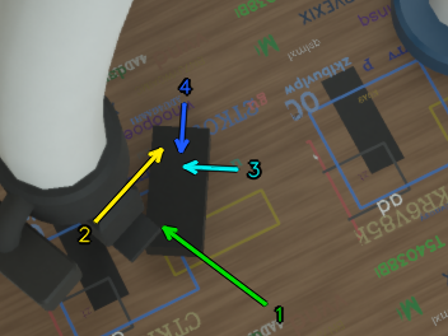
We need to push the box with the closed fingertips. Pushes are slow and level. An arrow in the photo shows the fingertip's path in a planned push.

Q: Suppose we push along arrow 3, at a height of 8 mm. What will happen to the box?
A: It slides, and turns counterclockwise by about 35° (seen from above).
